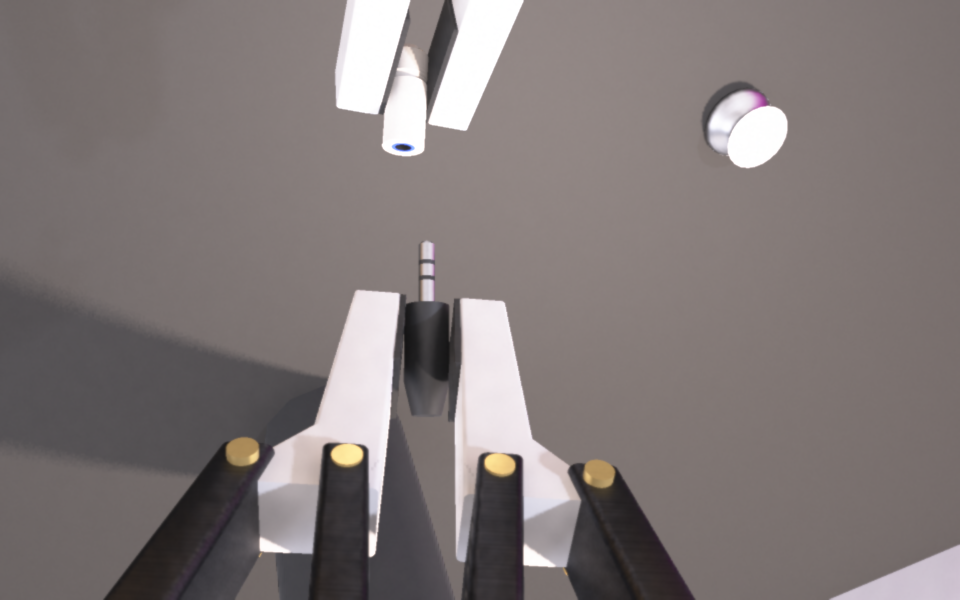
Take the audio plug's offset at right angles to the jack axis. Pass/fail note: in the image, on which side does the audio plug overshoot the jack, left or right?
Right
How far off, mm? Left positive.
-6.3 mm
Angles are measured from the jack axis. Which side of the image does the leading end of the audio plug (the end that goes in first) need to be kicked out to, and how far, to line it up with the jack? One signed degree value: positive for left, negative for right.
-3°
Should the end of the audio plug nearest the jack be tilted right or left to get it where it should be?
right
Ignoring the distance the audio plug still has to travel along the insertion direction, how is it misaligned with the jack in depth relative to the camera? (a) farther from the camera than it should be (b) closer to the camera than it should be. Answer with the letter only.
b
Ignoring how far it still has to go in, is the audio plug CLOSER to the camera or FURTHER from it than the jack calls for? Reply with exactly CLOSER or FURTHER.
CLOSER
